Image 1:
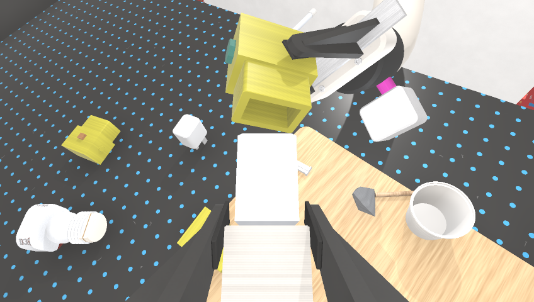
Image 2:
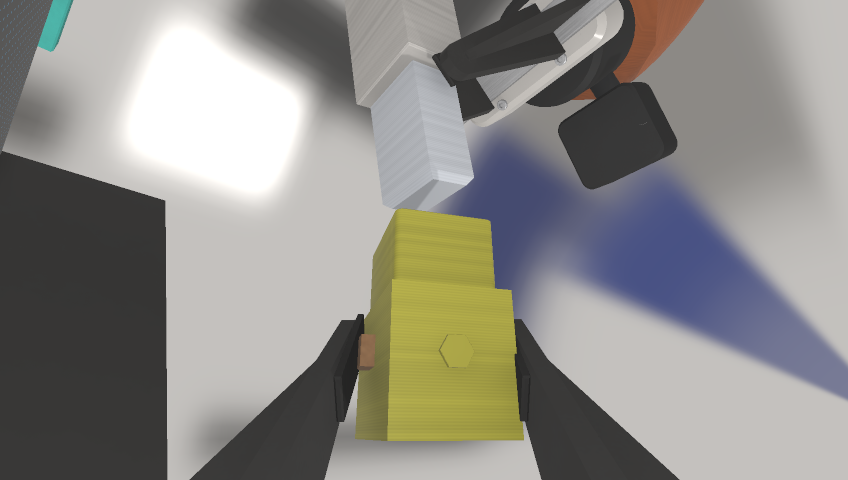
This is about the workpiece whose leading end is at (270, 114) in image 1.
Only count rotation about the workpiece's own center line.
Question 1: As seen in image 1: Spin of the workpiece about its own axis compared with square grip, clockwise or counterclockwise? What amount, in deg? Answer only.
17° counterclockwise
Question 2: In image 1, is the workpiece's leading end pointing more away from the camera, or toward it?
toward
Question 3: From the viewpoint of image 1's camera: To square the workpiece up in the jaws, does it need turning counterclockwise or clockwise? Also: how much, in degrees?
17° clockwise
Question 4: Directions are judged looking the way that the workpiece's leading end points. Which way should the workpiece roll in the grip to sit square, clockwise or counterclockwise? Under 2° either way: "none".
counterclockwise
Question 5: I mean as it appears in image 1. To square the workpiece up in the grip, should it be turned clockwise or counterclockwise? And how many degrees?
17° clockwise
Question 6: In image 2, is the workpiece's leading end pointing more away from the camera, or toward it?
away
